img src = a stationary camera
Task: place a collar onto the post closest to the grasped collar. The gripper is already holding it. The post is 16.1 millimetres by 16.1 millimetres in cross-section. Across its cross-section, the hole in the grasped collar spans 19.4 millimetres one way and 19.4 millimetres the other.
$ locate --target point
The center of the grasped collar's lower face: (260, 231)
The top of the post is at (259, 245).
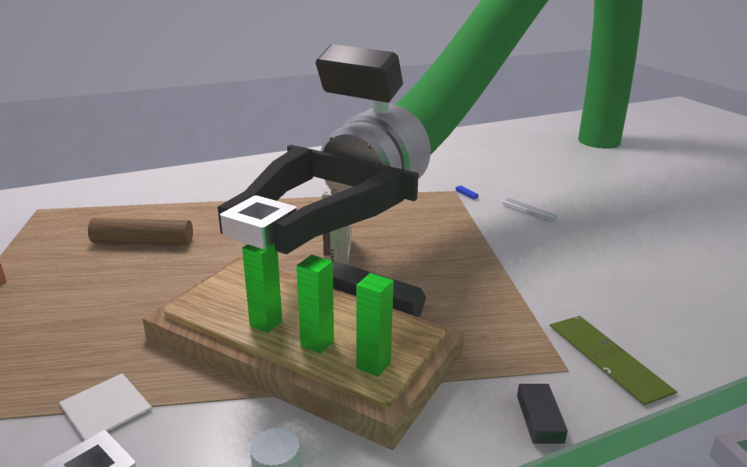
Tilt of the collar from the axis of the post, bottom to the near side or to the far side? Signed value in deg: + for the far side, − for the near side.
0

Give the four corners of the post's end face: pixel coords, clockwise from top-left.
(242, 247), (258, 237), (277, 243), (261, 254)

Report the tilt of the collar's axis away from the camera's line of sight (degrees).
63

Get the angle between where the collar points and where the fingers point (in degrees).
90

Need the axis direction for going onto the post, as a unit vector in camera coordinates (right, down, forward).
[-0.01, 0.89, 0.46]

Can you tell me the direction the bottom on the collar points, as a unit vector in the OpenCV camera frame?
[-0.01, 0.89, 0.46]

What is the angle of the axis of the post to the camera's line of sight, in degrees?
62

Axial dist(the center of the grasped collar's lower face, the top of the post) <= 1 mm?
no

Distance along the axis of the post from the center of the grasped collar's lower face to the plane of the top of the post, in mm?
9.8 mm

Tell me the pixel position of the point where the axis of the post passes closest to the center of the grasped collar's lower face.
(258, 232)

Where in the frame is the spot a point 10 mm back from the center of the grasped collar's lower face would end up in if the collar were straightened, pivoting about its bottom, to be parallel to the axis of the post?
(259, 218)

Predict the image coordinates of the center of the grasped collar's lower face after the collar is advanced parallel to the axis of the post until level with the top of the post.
(261, 245)
